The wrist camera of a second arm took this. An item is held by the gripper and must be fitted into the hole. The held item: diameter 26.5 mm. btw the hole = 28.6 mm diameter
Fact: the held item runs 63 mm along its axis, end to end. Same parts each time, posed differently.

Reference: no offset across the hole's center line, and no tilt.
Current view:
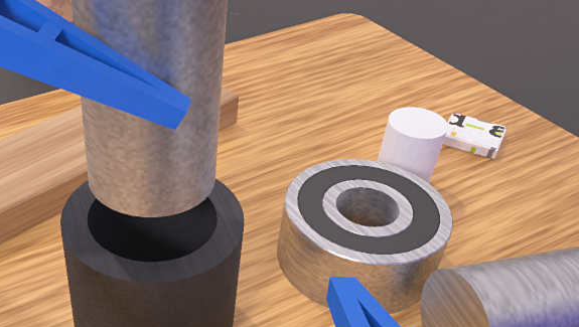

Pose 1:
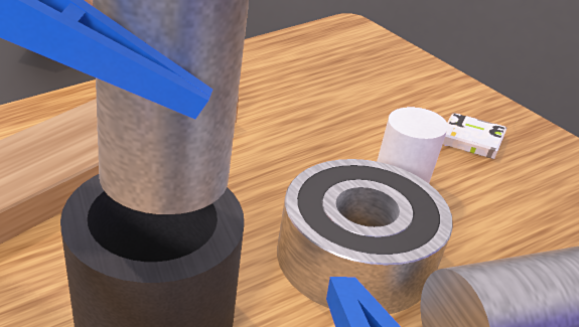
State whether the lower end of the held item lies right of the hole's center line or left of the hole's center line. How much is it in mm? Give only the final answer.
3 mm right
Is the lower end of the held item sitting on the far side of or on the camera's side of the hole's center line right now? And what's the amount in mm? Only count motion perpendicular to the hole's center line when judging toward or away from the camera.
2 mm to the camera's side
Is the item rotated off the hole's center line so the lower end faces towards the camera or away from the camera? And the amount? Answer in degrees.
3 degrees towards

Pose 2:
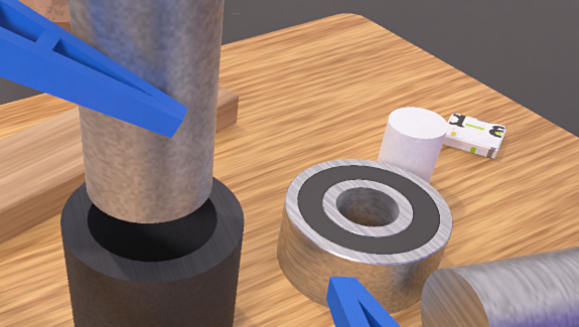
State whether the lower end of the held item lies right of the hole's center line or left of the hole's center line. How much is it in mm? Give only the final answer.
1 mm left
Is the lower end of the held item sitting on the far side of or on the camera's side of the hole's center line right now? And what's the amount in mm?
0 mm
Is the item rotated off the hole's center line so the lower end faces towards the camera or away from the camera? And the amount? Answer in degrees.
0 degrees

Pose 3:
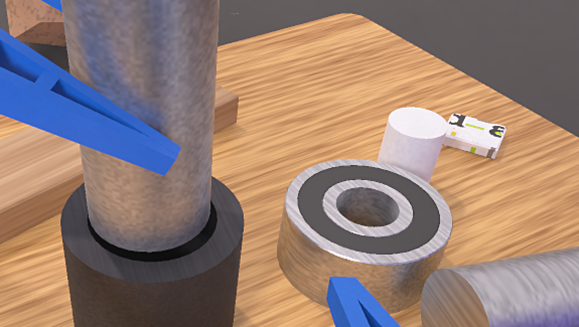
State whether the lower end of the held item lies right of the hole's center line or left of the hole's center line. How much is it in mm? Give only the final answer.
1 mm left
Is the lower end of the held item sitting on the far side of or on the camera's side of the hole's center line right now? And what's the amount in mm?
0 mm
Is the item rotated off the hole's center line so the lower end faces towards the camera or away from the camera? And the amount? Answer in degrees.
2 degrees away

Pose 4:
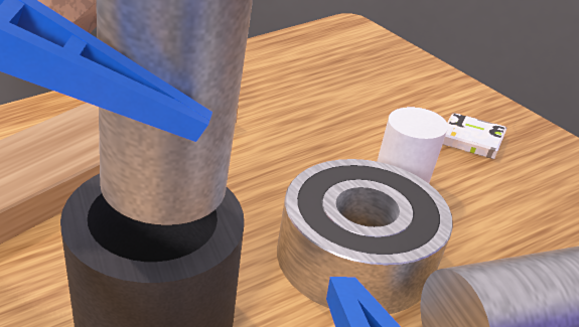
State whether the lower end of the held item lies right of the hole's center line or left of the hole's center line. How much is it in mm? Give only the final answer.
2 mm right
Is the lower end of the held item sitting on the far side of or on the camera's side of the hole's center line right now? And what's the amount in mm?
0 mm
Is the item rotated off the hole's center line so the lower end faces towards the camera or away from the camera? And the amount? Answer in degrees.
0 degrees
